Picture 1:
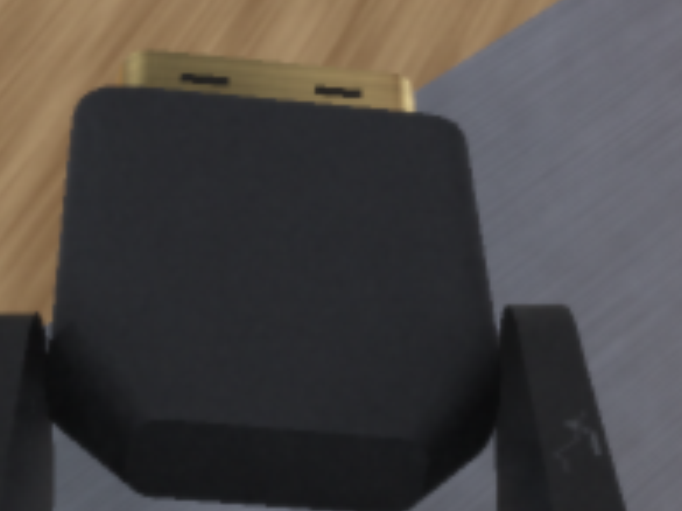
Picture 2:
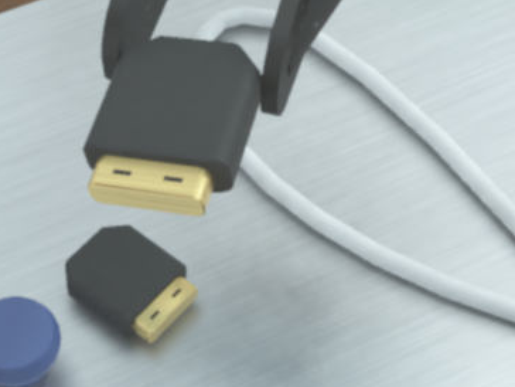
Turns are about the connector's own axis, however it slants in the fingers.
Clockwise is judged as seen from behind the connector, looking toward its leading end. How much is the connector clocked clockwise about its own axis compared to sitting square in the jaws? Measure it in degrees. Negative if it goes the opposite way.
8
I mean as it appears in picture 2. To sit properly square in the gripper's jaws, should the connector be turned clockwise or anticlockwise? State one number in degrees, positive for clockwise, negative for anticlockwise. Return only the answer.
8
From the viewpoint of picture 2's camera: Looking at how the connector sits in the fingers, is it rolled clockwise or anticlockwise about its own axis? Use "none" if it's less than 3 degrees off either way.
Anticlockwise
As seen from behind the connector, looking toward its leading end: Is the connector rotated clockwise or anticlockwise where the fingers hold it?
Clockwise
